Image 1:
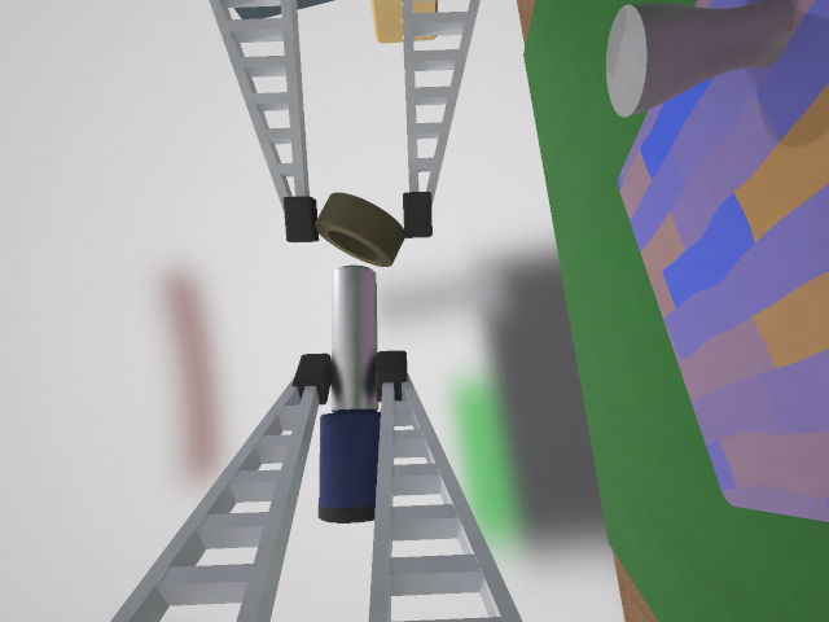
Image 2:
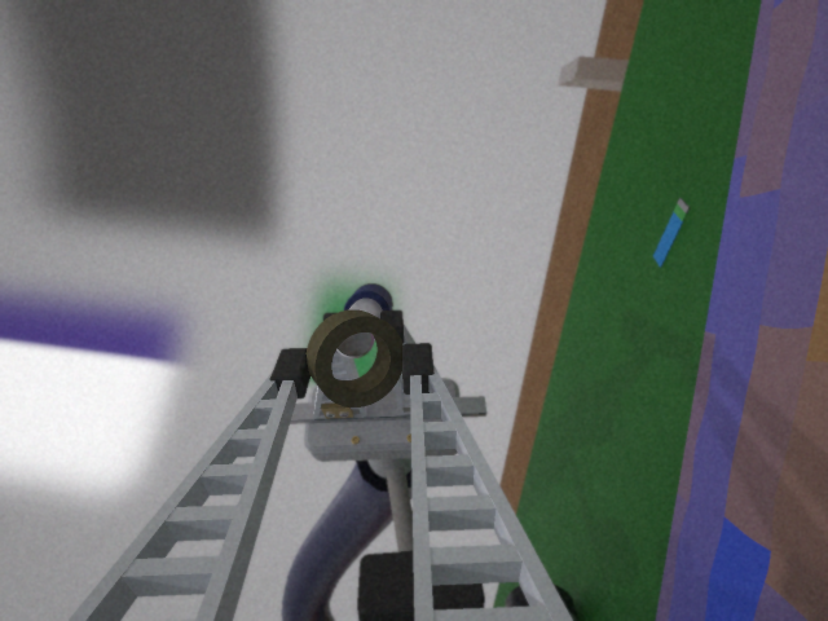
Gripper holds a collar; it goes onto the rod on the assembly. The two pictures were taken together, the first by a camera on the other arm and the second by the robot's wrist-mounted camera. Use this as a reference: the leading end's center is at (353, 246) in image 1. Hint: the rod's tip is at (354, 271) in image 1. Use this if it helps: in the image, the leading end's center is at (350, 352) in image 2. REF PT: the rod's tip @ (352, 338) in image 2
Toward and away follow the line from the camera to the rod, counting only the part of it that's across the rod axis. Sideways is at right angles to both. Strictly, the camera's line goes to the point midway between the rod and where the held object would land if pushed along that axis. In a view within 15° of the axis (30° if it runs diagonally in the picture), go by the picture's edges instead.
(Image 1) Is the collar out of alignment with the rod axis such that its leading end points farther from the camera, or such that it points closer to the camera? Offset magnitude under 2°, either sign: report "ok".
Farther
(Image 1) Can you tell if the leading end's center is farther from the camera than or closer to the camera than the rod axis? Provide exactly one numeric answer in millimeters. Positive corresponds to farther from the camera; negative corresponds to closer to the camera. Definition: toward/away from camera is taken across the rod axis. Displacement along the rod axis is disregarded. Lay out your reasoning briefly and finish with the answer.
Image 1: leading end at (353, 246), rod at (354, 271)
Image 2: leading end at (350, 352), rod at (352, 338)
Let g be the gap along the axis, d the offset away from image 1's camera, and s the offset to the right in image 1
s ≈ -0.3 mm
In image 1 it looks 8.9 mm out along the axis: 0.94 g - 0.34 d = 8.9
In image 2 it looks 1.6 mm across the axis (right is positive): -0.64 d + 0.77 s = 1.6
Solving: g = 8.4 mm, d = -2.9 mm
Answer: -2.9
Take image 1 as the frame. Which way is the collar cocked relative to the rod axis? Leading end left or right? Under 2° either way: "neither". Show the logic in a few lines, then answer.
Leading end at (353, 246)
10 mm back along its center line: (365, 221)
If it were straight, that would be at (353, 219)
The difference has a component of 12.6 px right
At about 2.86 px/mm, that's 12.6 / 2.86 = 4.4 mm
Its rear end leans asin(4.4 / 10) = 26° that way, so its leading end points left
Answer: Left
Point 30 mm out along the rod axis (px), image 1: (354, 194)
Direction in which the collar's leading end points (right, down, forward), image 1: [-0.42, 0.89, -0.18]
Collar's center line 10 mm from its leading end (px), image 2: (360, 361)
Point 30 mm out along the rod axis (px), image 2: (338, 363)
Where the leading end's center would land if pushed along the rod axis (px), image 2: (353, 346)
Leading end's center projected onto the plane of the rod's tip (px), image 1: (353, 269)
